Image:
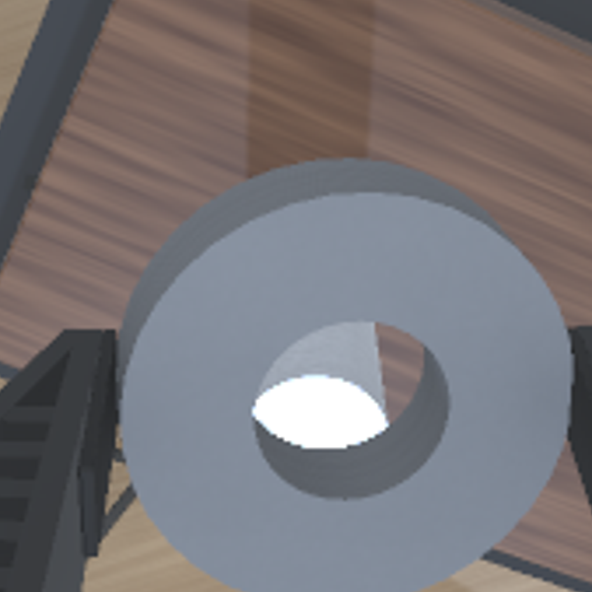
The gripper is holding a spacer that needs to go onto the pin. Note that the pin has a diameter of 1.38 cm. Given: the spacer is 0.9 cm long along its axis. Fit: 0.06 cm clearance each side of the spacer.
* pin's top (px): [314, 442]
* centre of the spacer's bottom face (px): [332, 365]
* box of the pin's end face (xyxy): [239, 376, 389, 504]
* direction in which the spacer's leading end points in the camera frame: [-0.13, -0.26, 0.96]
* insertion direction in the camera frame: [0.01, -0.32, 0.95]
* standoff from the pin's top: 13.0 mm
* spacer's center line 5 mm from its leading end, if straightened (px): [335, 394]
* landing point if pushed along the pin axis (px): [327, 296]
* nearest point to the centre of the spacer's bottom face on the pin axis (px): [318, 518]

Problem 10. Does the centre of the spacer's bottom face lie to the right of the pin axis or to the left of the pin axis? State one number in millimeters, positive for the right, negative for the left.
+2.0

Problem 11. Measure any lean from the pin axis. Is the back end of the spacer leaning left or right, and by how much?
Right, 8°

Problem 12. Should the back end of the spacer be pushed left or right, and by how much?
Left, 8°

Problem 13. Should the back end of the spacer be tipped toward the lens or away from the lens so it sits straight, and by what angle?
Away from the lens, 3°

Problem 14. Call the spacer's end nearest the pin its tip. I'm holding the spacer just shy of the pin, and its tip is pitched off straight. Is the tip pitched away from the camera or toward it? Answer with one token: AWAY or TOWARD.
AWAY

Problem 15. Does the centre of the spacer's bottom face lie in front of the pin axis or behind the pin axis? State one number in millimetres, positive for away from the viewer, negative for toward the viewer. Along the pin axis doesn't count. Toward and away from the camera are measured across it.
-14.8

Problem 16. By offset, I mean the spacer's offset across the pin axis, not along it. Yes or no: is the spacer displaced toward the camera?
Yes
